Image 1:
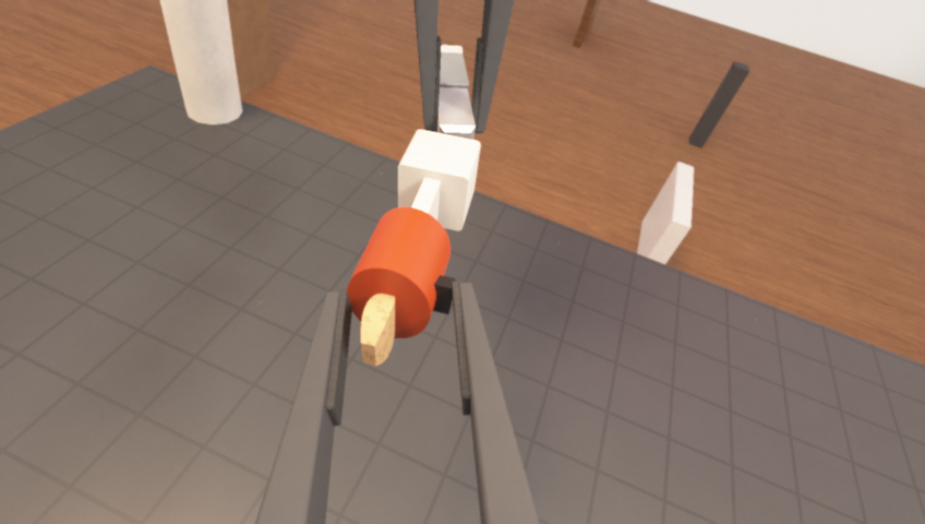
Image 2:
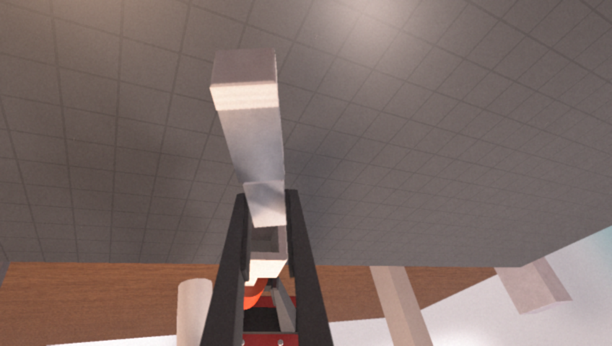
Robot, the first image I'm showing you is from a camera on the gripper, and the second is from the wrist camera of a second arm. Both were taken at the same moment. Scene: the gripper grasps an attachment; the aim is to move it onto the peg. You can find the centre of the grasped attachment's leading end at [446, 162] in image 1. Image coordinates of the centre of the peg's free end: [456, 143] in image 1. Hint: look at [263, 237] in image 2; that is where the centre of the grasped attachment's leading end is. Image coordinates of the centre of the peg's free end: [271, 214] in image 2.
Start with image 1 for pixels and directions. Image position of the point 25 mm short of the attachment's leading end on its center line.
[430, 201]
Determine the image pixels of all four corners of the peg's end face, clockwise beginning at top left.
[444, 131], [470, 132], [468, 155], [442, 154]
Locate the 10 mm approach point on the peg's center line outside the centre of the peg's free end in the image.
[458, 157]
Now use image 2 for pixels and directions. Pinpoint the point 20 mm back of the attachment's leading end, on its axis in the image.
[256, 253]
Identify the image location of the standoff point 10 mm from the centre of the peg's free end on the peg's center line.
[273, 224]
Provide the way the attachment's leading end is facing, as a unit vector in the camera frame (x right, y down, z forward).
[0.28, -0.60, -0.75]
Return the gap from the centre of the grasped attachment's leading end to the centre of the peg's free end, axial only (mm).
18
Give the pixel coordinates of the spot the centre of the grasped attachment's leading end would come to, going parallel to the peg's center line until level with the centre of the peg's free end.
[258, 220]
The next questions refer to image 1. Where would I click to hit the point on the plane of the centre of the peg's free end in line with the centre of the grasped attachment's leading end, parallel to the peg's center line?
[443, 137]
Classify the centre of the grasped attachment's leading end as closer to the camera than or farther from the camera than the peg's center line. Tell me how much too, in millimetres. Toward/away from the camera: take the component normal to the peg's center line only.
4 mm closer
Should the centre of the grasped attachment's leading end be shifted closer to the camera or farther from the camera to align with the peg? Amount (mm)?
4 mm farther
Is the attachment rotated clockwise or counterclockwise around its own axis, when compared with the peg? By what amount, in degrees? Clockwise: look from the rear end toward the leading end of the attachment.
1 degree clockwise
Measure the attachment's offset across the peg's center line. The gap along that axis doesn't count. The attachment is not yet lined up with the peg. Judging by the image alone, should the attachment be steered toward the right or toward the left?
Toward the right
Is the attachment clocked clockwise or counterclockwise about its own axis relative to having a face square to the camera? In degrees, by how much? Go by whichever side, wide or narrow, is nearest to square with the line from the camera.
14 degrees counterclockwise
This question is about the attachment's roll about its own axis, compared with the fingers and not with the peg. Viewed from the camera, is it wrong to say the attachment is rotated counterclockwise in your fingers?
Yes
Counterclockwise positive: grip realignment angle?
+6°
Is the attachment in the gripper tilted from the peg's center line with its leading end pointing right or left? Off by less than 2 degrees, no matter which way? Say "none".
right
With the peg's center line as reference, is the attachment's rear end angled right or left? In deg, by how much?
17 degrees left
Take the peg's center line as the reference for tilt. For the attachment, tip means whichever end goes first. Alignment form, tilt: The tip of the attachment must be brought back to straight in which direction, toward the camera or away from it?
The tip must be brought back 2° toward the camera.
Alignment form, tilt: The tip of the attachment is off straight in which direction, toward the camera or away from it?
The tip is off straight by 2° away from the camera.
